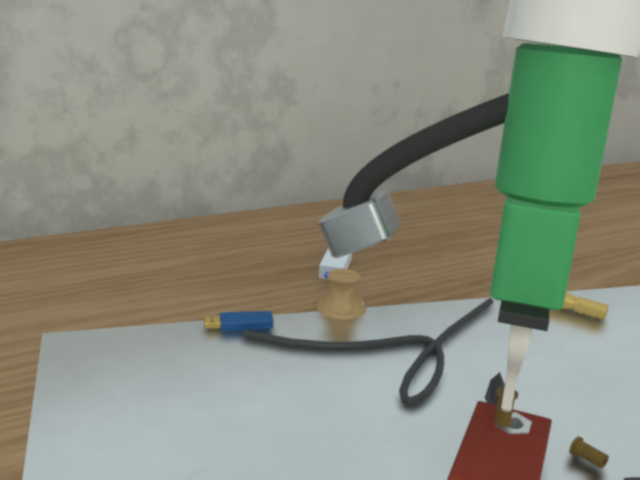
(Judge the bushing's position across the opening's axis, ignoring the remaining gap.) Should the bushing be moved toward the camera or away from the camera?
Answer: away from the camera
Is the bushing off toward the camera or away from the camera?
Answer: toward the camera
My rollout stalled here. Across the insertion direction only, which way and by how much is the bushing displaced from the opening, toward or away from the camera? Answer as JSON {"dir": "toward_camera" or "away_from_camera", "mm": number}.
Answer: {"dir": "toward_camera", "mm": 3.8}
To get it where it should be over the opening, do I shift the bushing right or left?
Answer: right
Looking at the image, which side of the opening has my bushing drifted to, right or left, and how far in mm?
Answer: Left, 5.6 mm
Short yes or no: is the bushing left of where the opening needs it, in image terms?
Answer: Yes
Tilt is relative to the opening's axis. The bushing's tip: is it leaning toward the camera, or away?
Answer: toward
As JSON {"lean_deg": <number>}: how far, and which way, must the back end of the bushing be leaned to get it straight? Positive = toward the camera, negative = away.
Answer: {"lean_deg": 6.6}
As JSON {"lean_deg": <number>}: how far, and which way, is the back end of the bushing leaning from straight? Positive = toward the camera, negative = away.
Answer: {"lean_deg": -6.6}
